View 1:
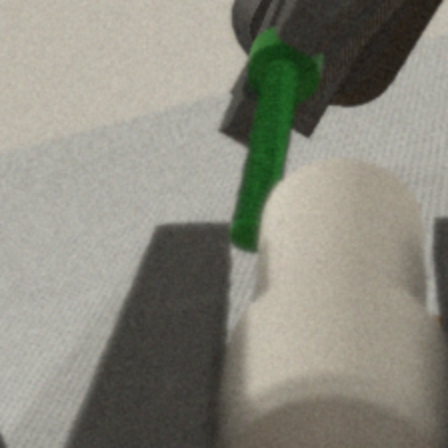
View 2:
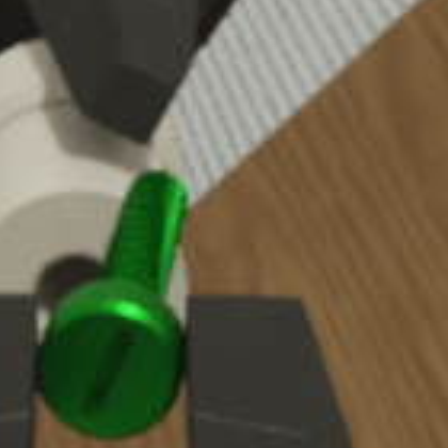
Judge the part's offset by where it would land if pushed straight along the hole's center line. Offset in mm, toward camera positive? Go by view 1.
-2.1 mm
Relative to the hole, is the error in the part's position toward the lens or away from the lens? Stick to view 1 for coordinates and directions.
Away from the lens
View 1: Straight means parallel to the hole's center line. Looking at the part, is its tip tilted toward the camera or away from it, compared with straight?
away
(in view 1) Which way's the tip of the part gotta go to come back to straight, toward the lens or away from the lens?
Toward
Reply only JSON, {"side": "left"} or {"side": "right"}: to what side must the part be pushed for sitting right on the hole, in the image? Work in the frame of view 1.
{"side": "right"}
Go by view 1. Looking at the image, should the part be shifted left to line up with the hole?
No
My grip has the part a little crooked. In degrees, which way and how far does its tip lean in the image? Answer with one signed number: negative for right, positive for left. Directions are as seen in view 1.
3°
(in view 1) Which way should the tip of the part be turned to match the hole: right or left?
Right
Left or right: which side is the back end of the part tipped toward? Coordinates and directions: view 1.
Right
